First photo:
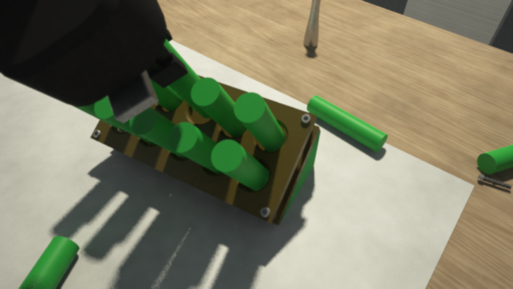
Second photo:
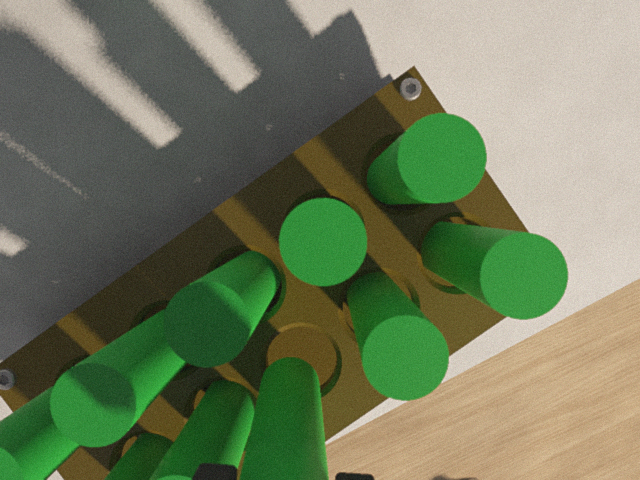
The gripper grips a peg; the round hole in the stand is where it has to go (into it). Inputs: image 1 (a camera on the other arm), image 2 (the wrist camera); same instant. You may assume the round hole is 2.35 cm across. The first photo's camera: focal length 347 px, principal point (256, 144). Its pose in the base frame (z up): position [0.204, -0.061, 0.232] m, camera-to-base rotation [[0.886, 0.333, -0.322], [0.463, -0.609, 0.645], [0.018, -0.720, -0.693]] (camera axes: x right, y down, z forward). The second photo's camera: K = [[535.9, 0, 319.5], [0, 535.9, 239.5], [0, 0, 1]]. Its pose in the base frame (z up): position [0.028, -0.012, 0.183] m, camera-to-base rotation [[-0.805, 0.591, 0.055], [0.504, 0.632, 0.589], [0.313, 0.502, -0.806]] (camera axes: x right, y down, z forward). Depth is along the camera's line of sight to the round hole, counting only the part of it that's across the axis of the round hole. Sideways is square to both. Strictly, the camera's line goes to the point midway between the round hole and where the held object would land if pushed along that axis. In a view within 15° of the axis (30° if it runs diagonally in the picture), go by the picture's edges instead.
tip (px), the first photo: (209, 107)
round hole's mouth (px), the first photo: (200, 109)
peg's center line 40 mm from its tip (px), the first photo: (187, 84)
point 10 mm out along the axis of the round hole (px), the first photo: (195, 104)
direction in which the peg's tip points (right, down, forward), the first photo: [0.27, 0.30, 0.91]
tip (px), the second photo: (290, 385)
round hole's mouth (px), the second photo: (301, 363)
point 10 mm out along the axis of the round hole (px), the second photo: (299, 372)
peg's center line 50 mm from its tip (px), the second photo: (285, 456)
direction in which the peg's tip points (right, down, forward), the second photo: [-0.04, -0.06, 1.00]
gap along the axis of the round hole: 0.5 mm
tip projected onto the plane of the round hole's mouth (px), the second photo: (290, 384)
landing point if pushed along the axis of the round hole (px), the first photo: (210, 107)

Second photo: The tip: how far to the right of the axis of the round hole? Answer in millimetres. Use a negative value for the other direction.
-2.3

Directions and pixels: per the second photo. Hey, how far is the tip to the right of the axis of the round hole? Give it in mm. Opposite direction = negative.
-2.3

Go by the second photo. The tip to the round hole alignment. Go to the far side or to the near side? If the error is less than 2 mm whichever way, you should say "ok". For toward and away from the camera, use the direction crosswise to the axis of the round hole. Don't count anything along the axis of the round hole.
near side

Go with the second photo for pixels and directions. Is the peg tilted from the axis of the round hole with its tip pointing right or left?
left

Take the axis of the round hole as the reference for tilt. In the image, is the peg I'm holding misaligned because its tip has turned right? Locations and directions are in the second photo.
No

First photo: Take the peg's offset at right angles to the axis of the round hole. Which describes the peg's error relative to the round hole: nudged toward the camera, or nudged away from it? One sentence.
It's nudged toward the camera.
